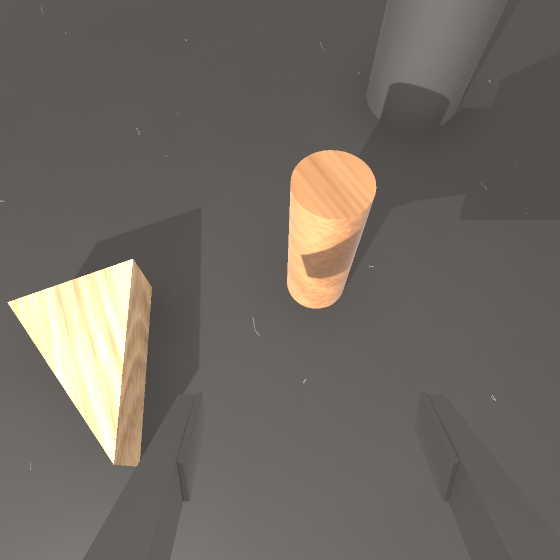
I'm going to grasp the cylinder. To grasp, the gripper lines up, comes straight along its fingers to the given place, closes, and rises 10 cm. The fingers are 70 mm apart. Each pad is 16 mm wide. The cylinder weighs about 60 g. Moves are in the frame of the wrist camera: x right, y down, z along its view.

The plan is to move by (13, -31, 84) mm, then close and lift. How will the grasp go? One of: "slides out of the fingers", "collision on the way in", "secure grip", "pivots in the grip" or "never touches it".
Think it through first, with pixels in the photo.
Open fingertips: (256, 302) and (389, 302)
Their height above the table: 35 mm
Way in: clear.
Between the pads: nothing. They close 7 mm short of it.
Answer: never touches it
